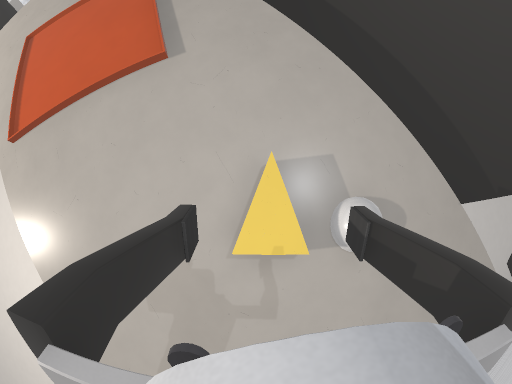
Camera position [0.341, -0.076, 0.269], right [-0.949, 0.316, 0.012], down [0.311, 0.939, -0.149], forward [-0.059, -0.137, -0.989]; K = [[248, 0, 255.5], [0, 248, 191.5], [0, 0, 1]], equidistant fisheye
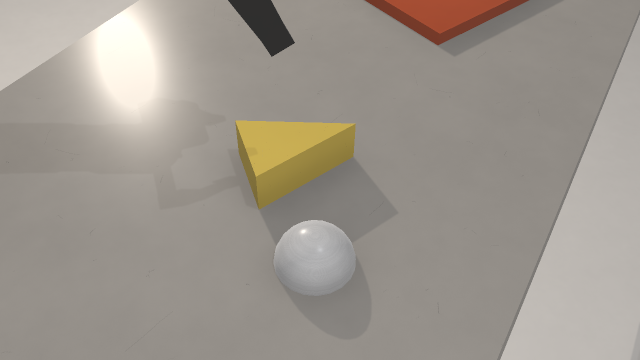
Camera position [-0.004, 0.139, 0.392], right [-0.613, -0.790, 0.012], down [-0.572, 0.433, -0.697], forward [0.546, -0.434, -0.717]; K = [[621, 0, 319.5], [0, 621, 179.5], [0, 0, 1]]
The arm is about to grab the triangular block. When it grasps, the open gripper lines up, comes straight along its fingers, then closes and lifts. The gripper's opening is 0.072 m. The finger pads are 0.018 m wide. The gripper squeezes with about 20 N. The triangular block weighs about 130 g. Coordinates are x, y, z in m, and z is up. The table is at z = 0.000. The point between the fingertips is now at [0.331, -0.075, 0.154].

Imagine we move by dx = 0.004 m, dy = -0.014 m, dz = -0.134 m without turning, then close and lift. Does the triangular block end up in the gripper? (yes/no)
no

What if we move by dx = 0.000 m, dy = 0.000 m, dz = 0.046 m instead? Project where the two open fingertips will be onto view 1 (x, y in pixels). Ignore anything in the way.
[163, 219] and [399, 219]

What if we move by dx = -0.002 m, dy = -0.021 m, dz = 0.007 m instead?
[185, 177] and [342, 179]

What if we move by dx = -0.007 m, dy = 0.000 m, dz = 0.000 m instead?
[211, 218] and [360, 218]

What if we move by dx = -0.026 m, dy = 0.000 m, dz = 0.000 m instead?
[250, 206] and [389, 206]

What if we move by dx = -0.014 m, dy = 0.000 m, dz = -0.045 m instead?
[233, 218] and [341, 218]

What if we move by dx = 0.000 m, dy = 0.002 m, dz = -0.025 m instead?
[208, 227] and [333, 228]

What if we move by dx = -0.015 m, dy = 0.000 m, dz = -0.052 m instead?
[236, 218] and [339, 218]

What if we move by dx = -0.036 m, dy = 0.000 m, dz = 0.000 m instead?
[269, 199] and [402, 200]
